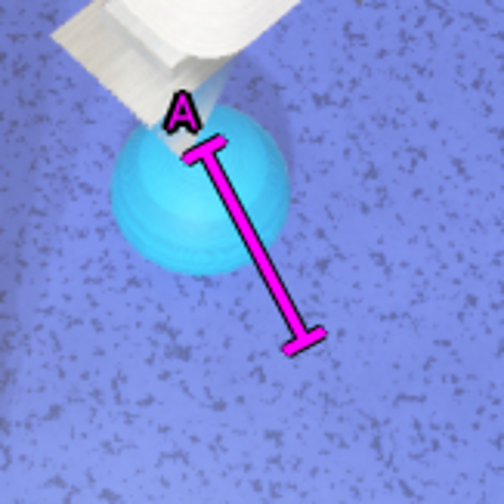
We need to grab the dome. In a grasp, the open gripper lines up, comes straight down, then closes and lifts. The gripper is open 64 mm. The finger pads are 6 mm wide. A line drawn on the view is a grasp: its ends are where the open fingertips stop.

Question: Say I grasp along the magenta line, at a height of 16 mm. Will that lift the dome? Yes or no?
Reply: No
